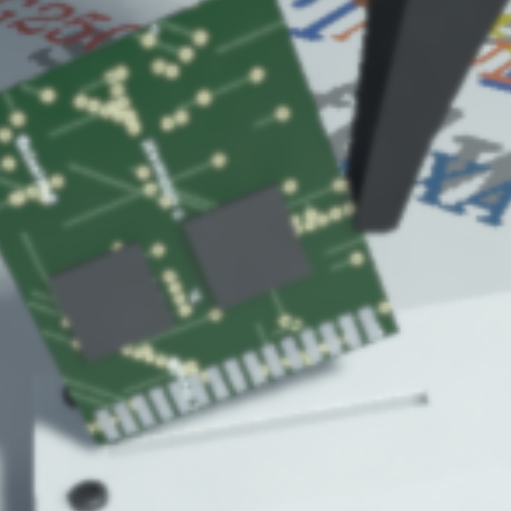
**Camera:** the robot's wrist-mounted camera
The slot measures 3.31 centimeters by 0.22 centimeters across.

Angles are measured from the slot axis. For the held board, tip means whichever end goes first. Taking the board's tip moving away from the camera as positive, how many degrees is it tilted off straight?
-8°
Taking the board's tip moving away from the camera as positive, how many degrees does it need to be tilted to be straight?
8°
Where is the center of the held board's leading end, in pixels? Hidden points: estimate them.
(245, 389)
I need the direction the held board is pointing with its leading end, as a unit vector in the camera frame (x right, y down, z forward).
[0.42, 0.77, 0.48]
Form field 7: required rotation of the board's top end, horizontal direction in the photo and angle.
Right, 14°
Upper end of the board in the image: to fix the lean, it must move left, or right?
right
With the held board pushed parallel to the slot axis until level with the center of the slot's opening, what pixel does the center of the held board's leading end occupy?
(250, 428)
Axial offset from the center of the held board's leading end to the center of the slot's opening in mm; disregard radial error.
5.1 mm
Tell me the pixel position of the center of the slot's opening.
(264, 424)
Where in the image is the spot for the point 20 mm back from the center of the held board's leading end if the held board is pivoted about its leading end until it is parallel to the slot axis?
(220, 217)
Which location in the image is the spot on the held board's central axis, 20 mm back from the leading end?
(170, 218)
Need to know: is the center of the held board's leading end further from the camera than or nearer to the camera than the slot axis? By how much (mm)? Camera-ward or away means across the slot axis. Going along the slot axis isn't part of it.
0.4 mm nearer
